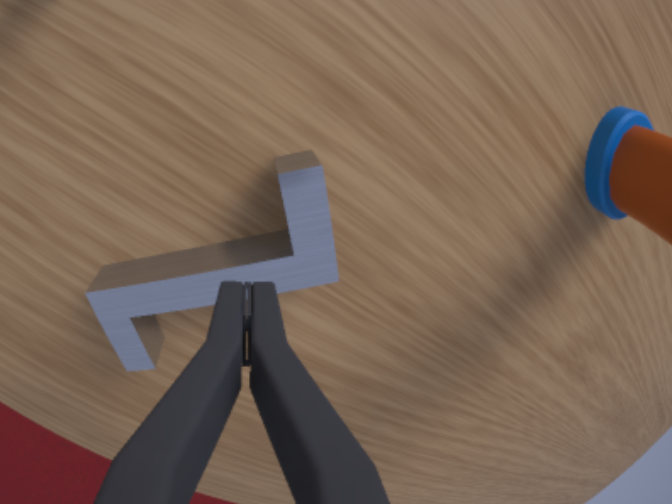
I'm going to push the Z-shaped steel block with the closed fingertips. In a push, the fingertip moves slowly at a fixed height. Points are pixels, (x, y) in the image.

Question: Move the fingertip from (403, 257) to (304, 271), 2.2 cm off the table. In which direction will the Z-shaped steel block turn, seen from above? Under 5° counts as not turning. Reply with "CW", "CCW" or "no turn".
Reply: no turn
